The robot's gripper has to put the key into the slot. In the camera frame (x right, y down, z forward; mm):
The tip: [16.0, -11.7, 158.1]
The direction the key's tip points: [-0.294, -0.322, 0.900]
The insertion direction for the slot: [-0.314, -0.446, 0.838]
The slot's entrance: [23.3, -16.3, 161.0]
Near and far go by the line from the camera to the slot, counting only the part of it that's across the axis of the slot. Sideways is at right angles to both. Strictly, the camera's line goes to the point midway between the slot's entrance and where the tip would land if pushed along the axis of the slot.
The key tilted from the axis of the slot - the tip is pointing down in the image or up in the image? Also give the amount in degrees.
Down, 5°

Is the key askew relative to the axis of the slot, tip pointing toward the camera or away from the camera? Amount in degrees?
Away, 6°

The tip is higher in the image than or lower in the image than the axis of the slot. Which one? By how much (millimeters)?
Lower, 8 mm

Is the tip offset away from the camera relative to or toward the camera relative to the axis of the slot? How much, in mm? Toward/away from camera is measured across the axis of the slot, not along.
Toward, 4 mm
